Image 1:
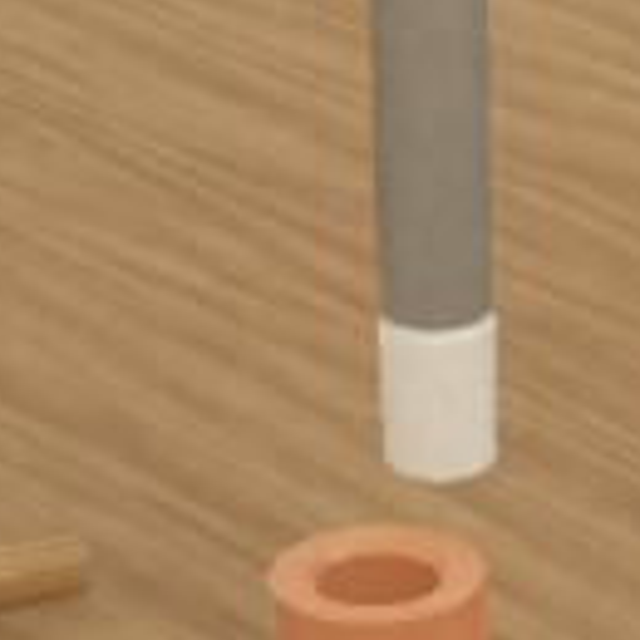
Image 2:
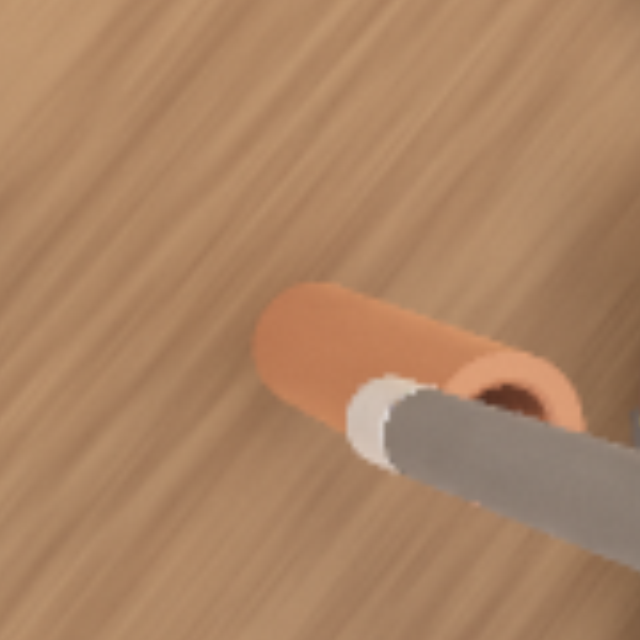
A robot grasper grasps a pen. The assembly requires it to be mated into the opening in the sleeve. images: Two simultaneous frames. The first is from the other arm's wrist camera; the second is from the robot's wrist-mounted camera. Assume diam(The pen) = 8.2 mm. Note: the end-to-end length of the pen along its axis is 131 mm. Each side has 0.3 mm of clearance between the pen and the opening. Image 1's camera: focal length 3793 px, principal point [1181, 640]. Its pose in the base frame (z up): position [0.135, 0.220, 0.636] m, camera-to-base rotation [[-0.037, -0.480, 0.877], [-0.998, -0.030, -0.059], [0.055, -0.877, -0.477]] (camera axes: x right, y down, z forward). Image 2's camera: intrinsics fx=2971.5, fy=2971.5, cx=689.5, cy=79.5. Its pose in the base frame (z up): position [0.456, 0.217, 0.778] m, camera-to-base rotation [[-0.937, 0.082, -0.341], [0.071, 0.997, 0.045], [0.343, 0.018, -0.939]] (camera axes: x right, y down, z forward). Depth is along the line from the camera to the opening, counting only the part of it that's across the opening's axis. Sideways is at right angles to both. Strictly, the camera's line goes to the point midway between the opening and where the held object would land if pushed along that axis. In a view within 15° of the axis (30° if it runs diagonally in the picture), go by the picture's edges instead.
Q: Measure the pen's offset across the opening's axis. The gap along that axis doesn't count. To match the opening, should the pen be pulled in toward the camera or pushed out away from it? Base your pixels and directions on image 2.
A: Pushed out
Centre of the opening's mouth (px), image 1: [377, 573]
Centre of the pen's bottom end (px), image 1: [440, 464]
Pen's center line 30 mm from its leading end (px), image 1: [430, 90]
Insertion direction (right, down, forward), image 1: [-0.05, 0.88, 0.48]
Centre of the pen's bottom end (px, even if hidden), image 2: [385, 419]
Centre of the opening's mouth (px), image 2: [507, 431]
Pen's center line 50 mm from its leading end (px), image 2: [569, 484]
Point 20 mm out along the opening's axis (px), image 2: [571, 460]
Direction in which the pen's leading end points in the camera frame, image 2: [-0.38, 0.01, 0.93]
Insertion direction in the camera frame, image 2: [-0.34, -0.02, 0.94]
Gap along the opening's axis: 3 mm
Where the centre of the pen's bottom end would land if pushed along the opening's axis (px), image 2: [378, 416]
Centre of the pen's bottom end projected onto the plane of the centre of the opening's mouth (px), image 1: [441, 497]
